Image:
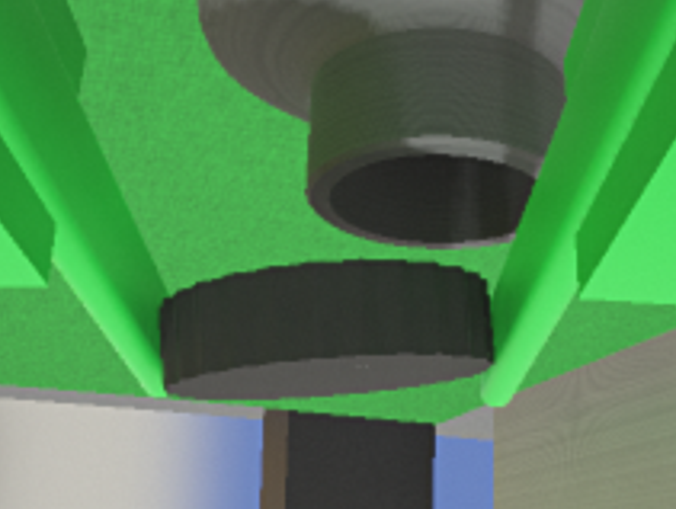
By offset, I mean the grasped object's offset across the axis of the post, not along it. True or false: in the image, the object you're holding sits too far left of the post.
True
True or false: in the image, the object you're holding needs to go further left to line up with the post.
False
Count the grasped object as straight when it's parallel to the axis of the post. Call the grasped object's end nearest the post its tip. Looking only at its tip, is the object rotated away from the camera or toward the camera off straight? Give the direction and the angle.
Toward the camera, 7°
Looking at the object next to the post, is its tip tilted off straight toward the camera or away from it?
Its tip is tilted off toward the camera.
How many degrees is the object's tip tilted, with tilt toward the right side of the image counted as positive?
-6°
